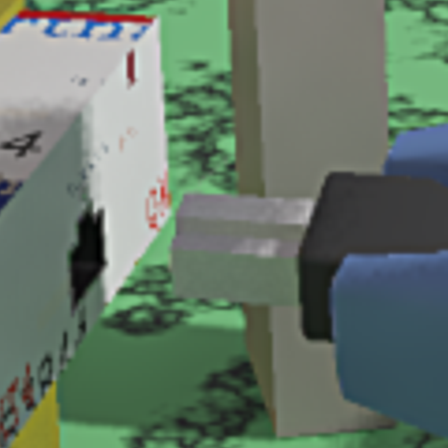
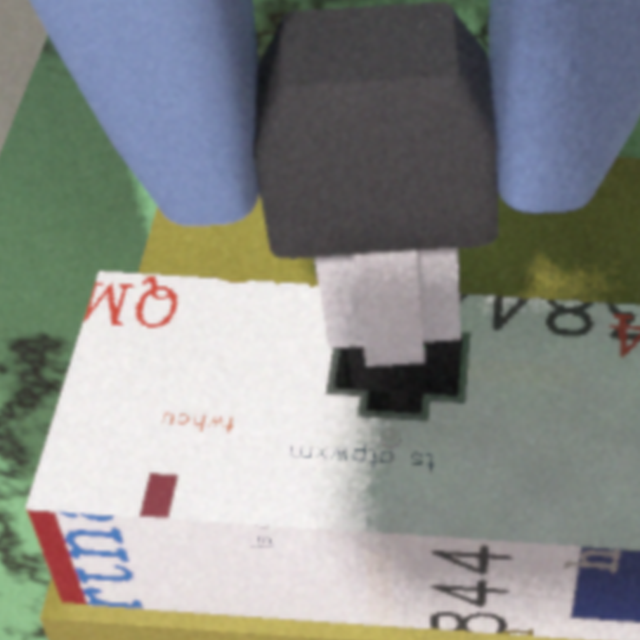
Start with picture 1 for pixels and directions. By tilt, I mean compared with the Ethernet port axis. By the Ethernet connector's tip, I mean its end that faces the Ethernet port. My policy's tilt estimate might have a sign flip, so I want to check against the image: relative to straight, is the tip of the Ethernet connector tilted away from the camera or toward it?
The tip is tilted toward the camera.

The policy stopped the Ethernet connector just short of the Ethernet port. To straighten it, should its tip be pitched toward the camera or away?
Its tip should be pitched away from the camera.

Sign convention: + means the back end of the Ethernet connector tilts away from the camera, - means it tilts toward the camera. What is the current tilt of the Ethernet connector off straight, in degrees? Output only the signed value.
+3

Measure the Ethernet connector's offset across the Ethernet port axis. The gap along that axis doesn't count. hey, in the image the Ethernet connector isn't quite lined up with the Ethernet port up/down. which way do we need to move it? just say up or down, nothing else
down

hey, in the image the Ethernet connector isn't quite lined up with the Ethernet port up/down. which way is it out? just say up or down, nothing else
up

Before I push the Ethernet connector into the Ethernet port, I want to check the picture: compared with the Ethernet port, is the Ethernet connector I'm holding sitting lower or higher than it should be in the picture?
higher

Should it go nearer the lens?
No

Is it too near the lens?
Yes
